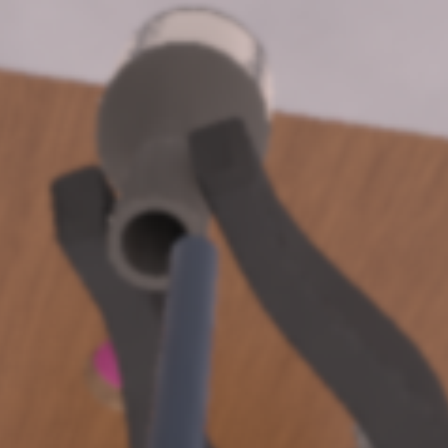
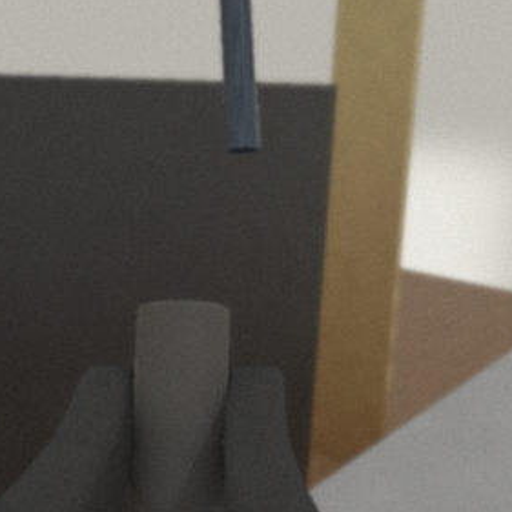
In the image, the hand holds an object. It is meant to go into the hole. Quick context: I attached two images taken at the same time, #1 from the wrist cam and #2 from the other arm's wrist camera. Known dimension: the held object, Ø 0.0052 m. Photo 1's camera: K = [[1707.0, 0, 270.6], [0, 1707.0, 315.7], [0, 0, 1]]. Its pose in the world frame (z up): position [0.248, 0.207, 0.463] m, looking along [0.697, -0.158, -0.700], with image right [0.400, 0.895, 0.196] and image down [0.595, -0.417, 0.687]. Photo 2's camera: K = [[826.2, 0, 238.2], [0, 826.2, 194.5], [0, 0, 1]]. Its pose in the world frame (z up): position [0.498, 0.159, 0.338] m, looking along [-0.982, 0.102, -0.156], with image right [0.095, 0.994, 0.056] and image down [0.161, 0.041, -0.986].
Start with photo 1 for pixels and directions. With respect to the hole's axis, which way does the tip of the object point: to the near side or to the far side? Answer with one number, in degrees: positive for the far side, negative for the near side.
-9
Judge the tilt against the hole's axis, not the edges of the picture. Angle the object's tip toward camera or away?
away
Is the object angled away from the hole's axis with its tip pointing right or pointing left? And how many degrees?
2° left
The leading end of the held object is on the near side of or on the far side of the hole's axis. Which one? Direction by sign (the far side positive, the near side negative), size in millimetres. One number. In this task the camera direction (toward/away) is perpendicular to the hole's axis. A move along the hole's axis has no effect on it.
-7.7
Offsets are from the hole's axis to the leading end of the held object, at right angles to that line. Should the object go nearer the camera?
No
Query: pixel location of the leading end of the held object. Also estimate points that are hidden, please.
(195, 256)
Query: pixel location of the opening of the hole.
(155, 243)
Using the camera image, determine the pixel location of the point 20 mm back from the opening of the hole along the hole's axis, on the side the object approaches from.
(143, 295)
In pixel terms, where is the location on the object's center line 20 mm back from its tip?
(186, 346)
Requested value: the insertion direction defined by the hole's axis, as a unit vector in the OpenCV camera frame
[0.01, -0.34, 0.94]
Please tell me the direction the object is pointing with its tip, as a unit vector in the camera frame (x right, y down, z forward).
[0.01, -0.49, 0.87]
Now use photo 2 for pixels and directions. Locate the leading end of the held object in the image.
(242, 150)
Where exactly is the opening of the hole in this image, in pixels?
(183, 308)
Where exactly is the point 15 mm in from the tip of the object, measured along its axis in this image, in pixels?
(238, 57)
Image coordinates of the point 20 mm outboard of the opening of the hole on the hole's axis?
(187, 174)
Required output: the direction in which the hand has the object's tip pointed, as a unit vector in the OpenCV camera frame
[0.05, 0.99, -0.16]
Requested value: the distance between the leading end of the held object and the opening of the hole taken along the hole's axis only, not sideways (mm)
25.3
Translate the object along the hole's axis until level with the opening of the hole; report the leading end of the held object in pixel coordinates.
(241, 313)
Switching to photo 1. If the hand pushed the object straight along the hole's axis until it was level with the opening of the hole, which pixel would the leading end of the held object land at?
(205, 193)
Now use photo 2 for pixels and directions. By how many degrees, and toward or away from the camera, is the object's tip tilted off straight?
9 degrees, away from the camera.
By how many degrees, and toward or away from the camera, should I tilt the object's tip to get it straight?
9 degrees, toward the camera.
